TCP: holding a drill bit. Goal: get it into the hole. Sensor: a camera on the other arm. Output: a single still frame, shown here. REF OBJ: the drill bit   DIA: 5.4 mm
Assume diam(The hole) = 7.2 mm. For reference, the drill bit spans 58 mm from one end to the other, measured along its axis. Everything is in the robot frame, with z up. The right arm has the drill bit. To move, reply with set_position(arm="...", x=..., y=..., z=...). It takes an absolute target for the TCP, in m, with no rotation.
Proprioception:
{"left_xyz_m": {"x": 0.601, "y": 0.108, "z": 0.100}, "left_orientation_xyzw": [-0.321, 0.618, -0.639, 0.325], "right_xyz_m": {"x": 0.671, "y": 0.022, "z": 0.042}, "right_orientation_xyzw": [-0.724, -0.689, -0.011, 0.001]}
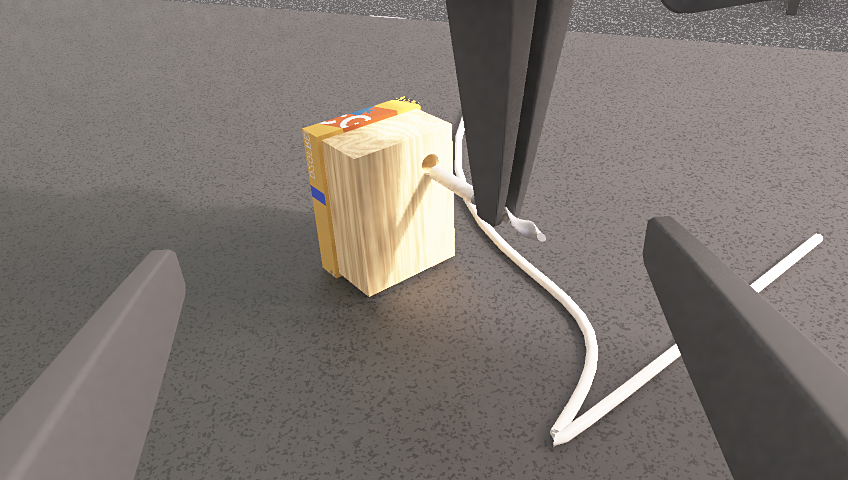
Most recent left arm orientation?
[-0.321, 0.618, -0.639, 0.325]

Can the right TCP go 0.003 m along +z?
set_position(arm="right", x=0.671, y=0.022, z=0.045)
